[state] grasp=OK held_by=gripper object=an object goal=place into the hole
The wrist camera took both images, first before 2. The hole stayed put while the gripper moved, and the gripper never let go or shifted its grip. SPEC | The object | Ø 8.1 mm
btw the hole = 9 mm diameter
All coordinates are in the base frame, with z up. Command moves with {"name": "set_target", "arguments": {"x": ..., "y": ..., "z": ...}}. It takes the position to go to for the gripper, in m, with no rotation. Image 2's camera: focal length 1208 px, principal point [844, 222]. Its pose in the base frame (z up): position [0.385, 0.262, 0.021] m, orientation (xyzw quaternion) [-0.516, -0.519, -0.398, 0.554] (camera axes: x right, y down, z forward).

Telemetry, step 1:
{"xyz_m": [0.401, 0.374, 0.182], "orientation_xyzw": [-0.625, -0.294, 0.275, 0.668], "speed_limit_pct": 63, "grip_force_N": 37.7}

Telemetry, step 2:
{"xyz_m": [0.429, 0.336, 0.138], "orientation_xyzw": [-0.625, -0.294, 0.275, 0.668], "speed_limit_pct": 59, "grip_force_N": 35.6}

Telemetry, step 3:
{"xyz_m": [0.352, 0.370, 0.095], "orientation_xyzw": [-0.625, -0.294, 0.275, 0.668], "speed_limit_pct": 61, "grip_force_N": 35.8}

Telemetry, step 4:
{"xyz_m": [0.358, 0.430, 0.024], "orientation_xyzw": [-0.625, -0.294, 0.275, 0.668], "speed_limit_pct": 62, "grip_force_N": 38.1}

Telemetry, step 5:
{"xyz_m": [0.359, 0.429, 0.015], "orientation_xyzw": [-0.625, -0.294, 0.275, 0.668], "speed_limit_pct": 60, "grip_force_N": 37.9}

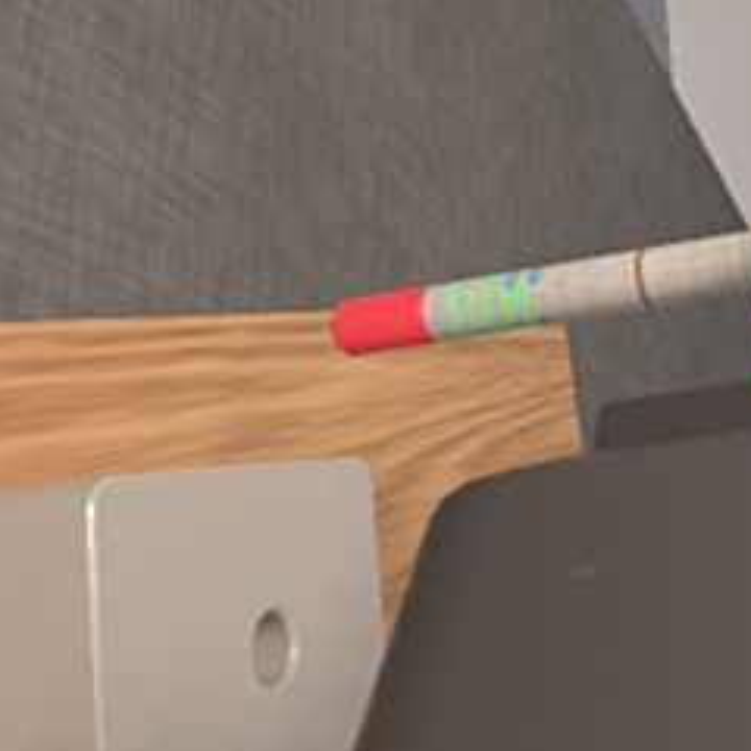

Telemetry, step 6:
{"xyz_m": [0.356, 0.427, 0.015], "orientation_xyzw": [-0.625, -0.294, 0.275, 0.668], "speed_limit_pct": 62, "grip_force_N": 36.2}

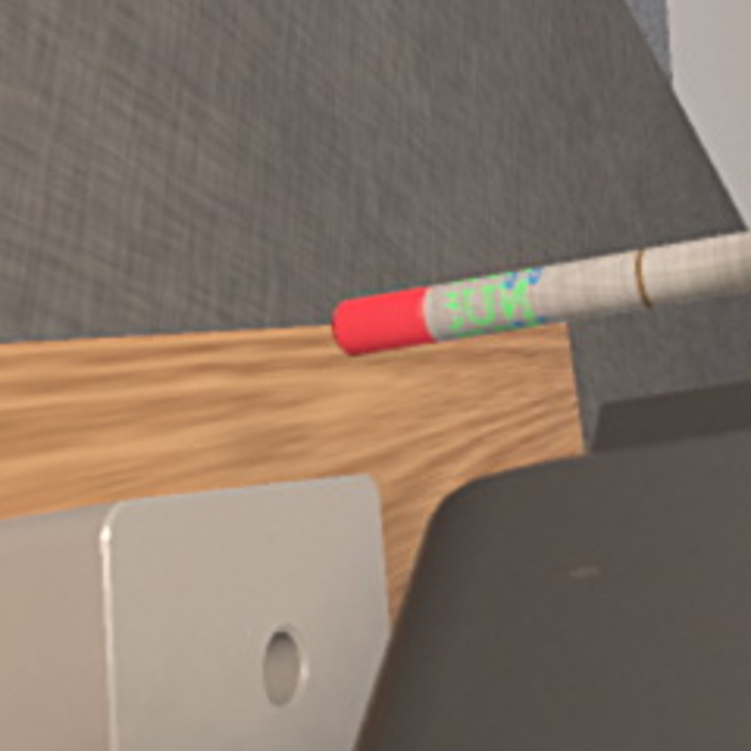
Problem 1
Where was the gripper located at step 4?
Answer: [0.358, 0.430, 0.024]
